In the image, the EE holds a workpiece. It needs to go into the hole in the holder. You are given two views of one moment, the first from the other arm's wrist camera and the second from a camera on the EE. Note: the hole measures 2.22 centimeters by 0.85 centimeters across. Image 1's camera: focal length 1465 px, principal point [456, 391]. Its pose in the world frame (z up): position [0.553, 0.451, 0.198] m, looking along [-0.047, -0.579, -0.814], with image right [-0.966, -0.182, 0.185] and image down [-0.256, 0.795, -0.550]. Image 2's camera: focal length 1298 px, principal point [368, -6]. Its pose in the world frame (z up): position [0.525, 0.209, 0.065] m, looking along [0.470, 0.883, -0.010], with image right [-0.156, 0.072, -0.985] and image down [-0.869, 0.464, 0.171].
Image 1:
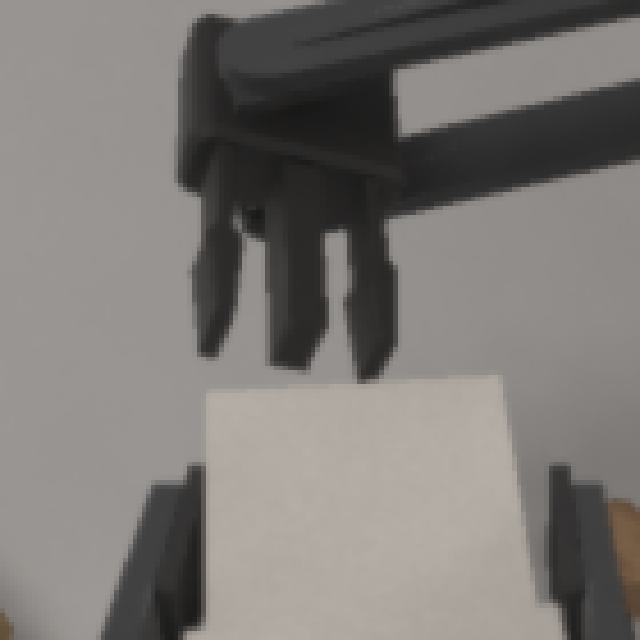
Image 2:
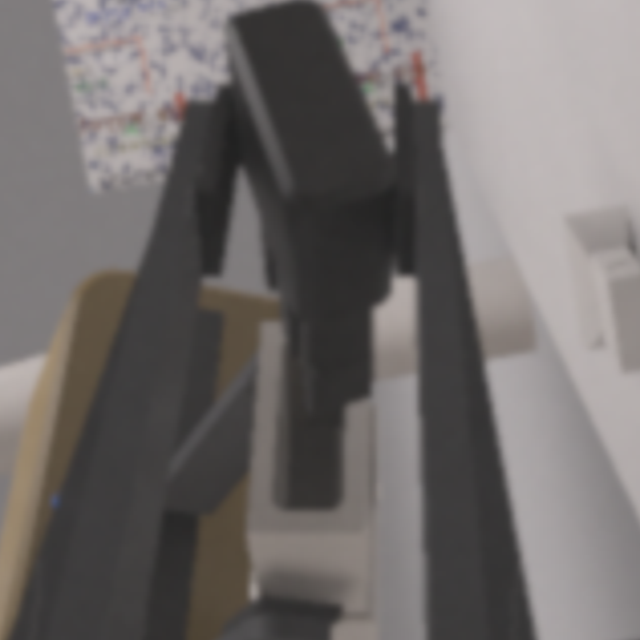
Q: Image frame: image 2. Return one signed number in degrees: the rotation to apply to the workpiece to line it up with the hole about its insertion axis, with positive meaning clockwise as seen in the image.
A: 19.8
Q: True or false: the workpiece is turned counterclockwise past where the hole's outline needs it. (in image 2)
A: True
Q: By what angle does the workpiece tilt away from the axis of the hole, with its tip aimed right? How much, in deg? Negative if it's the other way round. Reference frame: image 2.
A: -0.8
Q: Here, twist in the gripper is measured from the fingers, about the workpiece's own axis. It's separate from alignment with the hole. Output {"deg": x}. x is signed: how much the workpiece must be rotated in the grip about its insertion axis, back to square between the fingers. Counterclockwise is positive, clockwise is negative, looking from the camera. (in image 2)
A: {"deg": -19.8}
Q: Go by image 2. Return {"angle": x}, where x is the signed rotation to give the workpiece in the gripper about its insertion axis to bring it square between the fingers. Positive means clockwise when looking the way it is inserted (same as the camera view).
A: {"angle": 19.8}
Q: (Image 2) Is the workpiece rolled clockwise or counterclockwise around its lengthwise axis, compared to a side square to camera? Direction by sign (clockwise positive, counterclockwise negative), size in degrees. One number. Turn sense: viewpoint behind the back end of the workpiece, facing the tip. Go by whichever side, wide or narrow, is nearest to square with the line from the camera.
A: -15.5
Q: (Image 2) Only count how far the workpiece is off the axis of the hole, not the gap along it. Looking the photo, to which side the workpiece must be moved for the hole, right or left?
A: Left
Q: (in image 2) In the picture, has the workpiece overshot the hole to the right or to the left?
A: It has overshot to the right.
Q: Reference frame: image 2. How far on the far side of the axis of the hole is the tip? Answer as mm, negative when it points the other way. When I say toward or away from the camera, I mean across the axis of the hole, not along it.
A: 5
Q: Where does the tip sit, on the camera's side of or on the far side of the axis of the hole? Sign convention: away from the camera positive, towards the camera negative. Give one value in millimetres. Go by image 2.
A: 5
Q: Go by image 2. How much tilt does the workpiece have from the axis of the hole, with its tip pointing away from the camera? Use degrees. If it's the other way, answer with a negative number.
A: 0.6
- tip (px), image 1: [298, 349]
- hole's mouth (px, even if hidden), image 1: [355, 428]
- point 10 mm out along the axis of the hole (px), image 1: [349, 350]
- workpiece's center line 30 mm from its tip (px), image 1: [291, 154]
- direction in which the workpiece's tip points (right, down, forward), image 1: [0.10, 0.76, -0.64]
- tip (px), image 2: [317, 336]
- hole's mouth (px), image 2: [310, 420]
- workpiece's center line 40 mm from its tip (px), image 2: [307, 130]
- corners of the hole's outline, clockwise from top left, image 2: [280, 339], [347, 339], [343, 510], [270, 510]
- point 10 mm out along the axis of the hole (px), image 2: [307, 381]
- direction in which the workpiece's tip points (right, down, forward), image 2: [-0.01, 0.69, 0.72]
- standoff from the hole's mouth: 11 mm
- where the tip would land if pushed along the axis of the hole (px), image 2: [320, 382]
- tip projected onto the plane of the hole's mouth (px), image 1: [302, 438]
